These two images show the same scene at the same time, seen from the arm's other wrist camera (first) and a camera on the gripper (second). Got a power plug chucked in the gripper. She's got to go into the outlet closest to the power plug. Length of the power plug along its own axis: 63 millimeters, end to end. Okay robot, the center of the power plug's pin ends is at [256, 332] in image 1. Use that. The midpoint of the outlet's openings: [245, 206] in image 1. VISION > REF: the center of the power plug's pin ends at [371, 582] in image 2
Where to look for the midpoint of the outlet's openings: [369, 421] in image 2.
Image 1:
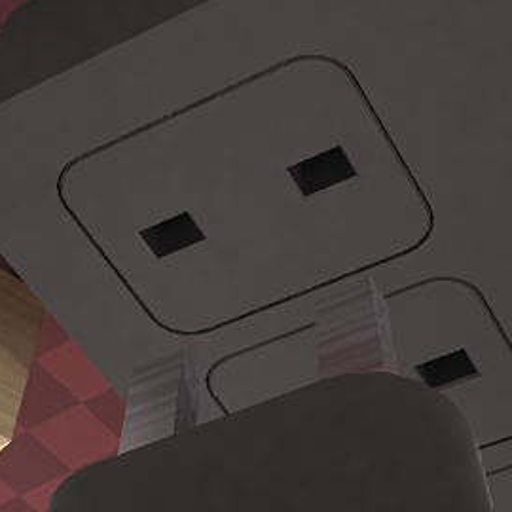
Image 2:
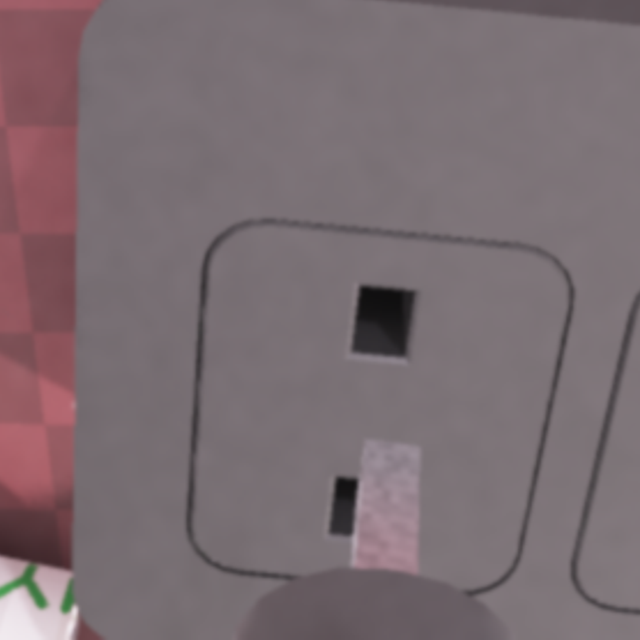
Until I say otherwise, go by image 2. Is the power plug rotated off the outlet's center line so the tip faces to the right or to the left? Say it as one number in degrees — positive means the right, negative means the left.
3
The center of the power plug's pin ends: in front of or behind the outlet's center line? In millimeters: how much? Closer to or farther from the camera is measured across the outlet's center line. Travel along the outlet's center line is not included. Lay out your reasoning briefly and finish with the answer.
Image 2: tip at [371, 582], outlet at [369, 421]
Image 1: tip at [256, 332], outlet at [245, 206]
Let g be the gap along the axis, d the offset away from image 2's camera, and s the offset to the right in image 2
s ≈ 0.1 mm
In image 2 it looks 12.1 mm out along the axis: 0.63 g + 0.78 d = 12.1
In image 1 it looks 1.2 mm across the axis (right is positive): -0.82 d + 0.58 s = 1.2
Solving: g = 20.9 mm, d = -1.4 mm
Final answer: 1.4 mm in front
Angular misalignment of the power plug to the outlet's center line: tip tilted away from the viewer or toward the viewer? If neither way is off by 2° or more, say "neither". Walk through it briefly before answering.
If it were straight, the power plug would be seen about 46° from end-on
It's seen about 46° from end-on
Its back end leans 46 - 46 = 0°
Final answer: neither
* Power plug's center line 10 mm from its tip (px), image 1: [255, 412]
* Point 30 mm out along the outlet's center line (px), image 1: [245, 412]
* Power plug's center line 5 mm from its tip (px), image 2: [368, 634]
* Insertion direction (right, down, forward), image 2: [0.04, -0.40, 0.92]
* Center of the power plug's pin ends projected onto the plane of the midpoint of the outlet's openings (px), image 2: [370, 409]
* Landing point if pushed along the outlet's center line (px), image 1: [254, 201]
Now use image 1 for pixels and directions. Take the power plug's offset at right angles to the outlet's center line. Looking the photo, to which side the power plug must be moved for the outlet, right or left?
Left
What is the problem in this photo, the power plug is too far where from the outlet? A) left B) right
B
